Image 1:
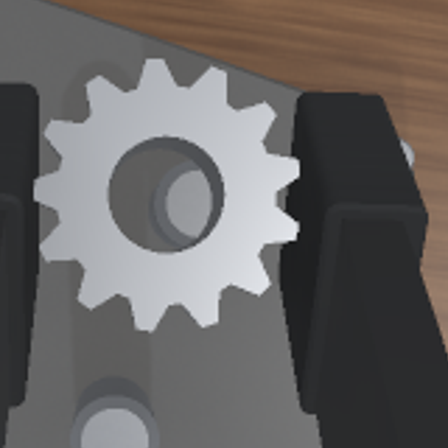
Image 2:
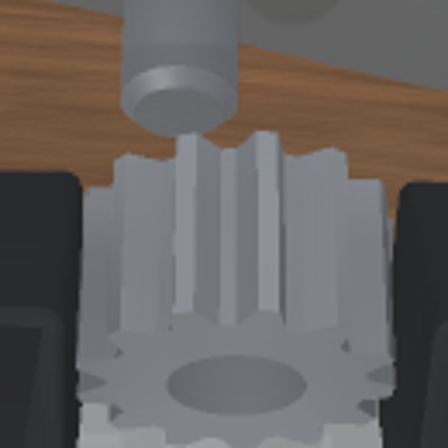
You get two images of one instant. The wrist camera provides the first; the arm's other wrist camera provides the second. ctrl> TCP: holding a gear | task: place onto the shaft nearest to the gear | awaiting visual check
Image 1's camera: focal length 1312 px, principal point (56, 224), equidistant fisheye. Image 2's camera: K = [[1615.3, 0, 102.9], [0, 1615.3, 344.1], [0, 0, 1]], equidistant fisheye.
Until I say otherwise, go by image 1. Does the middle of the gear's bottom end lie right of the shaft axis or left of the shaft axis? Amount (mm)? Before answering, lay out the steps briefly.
Leading end at (159, 200), shaft at (199, 203)
Gap along the axis ≈ 12.6 mm
Pushed straight on, it lands at (155, 204)
Its miss has a component of 44.0 px left
Scale that way ≈ 7.38 px/mm
Offset = 44.0 / 7.38 = 6.0 mm
So: left, 6.0 mm
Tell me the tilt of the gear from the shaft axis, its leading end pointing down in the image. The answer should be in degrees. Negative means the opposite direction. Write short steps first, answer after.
Leading end at (159, 200)
10 mm back along its center line: (163, 197)
If it were straight, that would be at (163, 197)
The difference has a component of 0.0 px down in the image
At about 8.47 px/mm, that's 0.0 / 8.47 = 0.0 mm
Its back end leans asin(0.0 / 10) = 0° that way
So: 0
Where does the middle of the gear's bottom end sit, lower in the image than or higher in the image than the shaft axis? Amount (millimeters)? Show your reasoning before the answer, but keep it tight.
Leading end at (159, 200), shaft at (199, 203)
Gap along the axis ≈ 12.6 mm
Pushed straight on, it lands at (155, 204)
Its miss has a component of 0.6 px down in the image
Scale that way ≈ 7.39 px/mm
Offset = 0.6 / 7.39 = 0.1 mm
So: lower, 0.1 mm
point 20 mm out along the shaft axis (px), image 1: (211, 197)
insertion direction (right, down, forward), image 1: [0.04, 0.02, 1.00]
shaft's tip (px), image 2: (178, 113)
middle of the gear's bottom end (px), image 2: (236, 217)
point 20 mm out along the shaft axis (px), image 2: (175, 283)
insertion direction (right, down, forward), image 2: [0.04, -0.89, 0.45]
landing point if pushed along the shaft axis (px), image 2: (236, 113)
